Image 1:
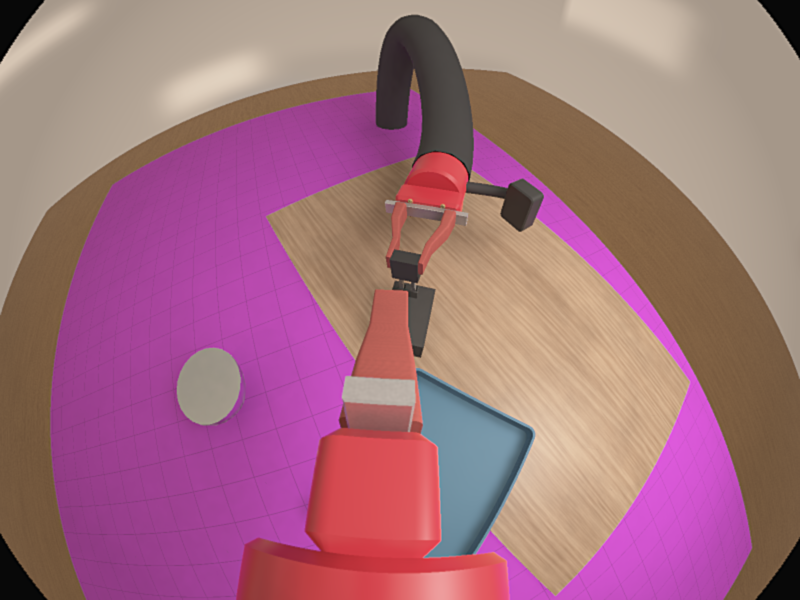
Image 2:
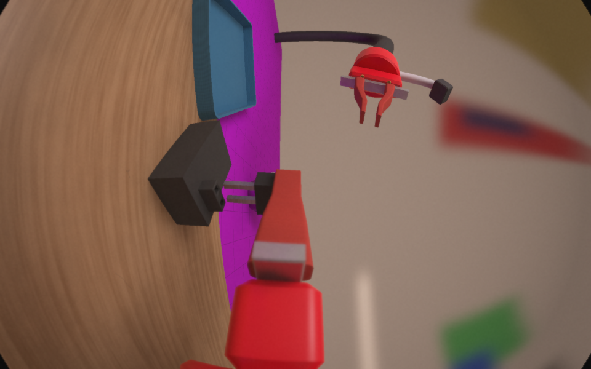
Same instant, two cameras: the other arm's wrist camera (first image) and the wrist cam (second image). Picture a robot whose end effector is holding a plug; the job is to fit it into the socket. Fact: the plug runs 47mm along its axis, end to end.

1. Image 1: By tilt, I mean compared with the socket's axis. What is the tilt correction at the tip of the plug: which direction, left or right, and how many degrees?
Left, 6°
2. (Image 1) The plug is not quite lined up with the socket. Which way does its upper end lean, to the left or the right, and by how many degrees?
To the left, 6°
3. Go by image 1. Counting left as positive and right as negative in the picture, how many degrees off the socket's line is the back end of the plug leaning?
6°
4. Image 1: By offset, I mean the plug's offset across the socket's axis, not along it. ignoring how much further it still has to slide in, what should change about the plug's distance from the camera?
make it farther
